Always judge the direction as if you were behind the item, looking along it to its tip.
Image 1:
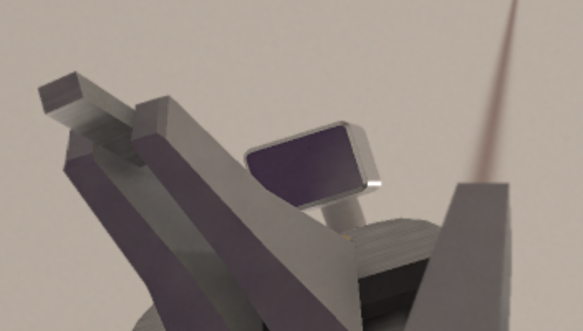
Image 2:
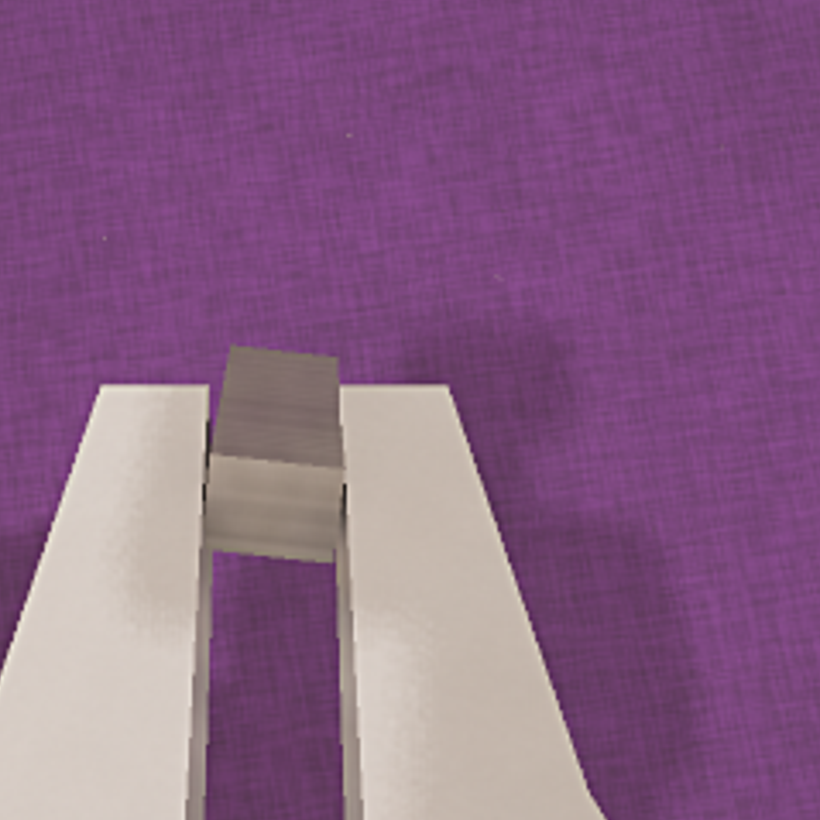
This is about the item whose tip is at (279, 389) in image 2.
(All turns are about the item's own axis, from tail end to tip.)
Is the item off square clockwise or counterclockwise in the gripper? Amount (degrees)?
clockwise, 6°
